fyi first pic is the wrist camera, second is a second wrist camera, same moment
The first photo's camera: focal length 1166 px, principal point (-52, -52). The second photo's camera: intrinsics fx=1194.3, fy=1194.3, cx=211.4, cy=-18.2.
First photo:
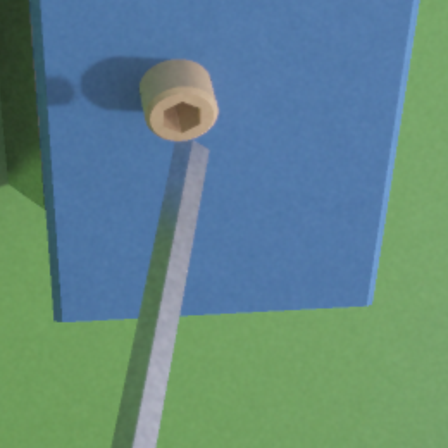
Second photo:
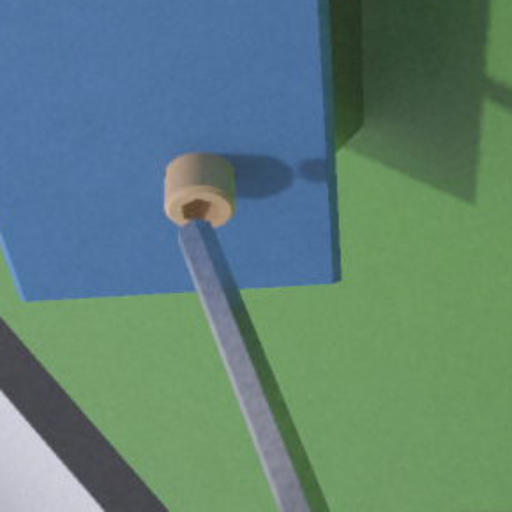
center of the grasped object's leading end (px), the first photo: (191, 150)
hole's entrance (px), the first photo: (181, 117)
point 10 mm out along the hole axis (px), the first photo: (201, 206)
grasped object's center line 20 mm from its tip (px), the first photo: (148, 370)
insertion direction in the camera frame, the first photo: [0.01, -0.56, 0.83]
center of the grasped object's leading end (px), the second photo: (194, 230)
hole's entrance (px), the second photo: (200, 211)
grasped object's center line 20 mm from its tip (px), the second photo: (272, 430)
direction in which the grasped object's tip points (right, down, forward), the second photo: [-0.29, -0.53, 0.80]
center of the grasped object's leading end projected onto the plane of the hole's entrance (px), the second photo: (194, 203)
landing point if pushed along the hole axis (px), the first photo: (186, 127)
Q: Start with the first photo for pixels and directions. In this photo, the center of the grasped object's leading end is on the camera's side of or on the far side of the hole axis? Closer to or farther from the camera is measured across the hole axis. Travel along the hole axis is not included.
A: far side
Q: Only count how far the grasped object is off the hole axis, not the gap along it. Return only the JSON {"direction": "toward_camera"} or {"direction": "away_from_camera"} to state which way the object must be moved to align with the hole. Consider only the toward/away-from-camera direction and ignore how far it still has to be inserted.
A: {"direction": "toward_camera"}
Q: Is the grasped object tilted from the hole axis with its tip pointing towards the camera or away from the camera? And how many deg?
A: towards, 3.7°
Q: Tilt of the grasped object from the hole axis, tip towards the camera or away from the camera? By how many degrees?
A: towards, 3.7°
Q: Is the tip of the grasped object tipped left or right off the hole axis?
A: right
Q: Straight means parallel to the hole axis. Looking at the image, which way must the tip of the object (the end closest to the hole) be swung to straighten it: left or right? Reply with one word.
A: left
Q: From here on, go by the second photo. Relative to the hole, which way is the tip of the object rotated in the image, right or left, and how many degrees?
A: Left, 16.4 degrees
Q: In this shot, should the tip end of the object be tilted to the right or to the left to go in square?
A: It should be tilted to the right.
